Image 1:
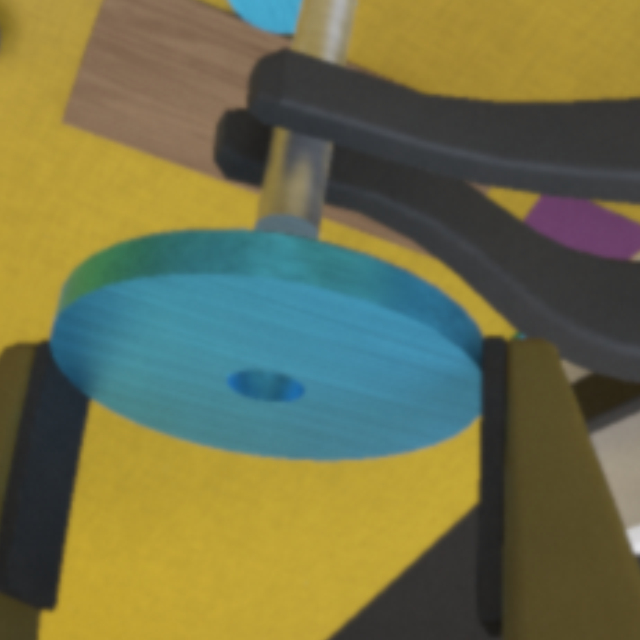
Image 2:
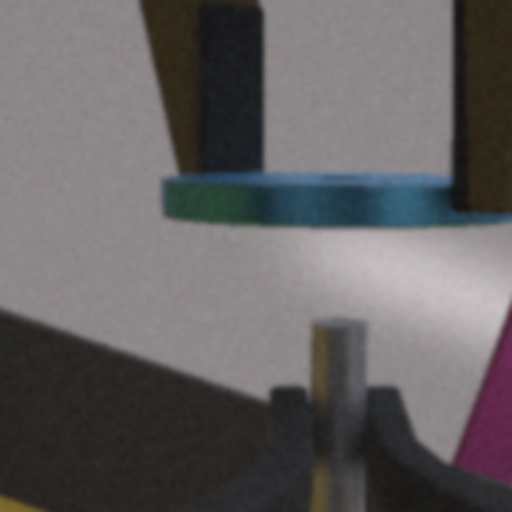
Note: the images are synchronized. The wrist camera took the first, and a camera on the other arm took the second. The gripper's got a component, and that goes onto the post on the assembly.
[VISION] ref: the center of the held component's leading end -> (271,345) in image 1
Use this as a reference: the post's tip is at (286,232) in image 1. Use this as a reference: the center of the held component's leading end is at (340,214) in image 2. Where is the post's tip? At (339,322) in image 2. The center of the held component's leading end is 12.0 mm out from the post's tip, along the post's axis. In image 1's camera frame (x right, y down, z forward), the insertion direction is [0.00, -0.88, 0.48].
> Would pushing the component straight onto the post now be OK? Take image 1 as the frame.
Yes. It's lined up and straight, so guide it straight on.

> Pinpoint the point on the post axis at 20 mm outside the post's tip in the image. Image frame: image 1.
(258,428)

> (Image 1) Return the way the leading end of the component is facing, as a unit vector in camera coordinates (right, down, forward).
[0.00, -0.88, 0.47]

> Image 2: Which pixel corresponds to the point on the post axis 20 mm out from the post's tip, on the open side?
(341,141)

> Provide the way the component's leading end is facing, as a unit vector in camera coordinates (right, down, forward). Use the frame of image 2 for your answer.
[0.00, 0.98, 0.21]

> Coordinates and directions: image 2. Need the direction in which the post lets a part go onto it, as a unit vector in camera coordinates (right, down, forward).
[0.00, 0.98, 0.21]

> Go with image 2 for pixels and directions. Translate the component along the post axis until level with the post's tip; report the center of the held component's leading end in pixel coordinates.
(339,322)

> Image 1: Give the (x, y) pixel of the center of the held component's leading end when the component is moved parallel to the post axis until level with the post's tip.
(288,233)

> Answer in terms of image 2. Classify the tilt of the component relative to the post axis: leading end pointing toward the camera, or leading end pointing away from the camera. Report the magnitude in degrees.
0°

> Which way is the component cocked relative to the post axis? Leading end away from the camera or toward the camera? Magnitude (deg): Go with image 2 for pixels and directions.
0°
